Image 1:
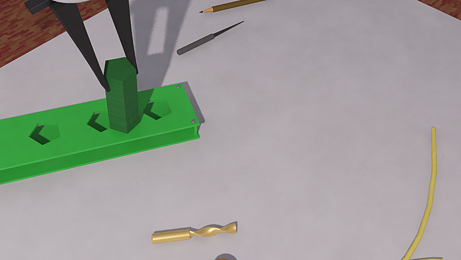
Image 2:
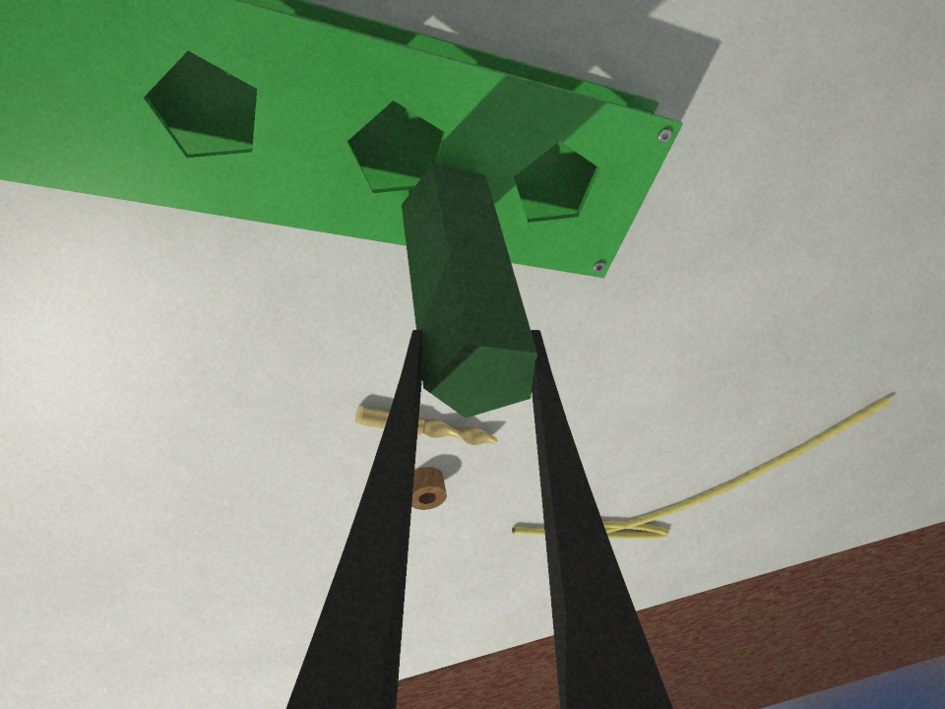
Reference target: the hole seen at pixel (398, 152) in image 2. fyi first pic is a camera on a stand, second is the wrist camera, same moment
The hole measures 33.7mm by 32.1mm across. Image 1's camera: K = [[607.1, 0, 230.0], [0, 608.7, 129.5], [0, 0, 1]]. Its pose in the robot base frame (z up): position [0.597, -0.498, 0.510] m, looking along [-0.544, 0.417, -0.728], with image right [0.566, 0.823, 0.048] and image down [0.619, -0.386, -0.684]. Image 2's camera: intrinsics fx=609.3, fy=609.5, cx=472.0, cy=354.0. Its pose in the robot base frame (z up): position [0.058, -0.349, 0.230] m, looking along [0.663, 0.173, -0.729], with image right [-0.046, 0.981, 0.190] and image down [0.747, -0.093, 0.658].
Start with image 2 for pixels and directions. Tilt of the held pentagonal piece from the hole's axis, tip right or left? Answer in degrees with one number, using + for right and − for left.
4
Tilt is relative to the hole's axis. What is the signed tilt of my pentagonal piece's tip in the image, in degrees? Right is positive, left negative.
4°
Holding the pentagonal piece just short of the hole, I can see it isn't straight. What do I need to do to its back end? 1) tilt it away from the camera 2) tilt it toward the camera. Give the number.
2
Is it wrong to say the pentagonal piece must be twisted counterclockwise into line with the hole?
Yes
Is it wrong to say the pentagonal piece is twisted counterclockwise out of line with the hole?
No
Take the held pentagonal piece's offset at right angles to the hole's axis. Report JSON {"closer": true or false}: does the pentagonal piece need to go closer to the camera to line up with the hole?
{"closer": true}
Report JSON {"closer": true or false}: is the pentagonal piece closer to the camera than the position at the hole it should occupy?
{"closer": false}
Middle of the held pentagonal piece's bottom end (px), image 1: (123,121)
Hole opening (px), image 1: (102,120)
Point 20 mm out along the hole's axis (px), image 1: (100,107)
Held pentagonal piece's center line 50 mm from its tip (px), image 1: (120,92)
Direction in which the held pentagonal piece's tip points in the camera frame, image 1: [-0.08, 0.59, 0.80]
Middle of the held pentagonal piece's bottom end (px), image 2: (447,201)
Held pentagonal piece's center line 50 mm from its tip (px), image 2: (466,294)
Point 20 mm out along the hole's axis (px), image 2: (404,178)
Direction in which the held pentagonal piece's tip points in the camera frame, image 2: [-0.15, -0.74, 0.65]
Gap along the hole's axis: 4 mm
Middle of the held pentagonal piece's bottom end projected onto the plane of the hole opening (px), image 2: (445,196)
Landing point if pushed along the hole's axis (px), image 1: (124,124)
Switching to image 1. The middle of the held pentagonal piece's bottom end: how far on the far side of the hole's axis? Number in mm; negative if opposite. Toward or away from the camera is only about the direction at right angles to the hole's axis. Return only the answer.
-10
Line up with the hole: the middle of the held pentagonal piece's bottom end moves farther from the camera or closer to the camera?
Farther
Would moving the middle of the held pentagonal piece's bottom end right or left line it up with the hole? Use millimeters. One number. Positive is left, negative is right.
22
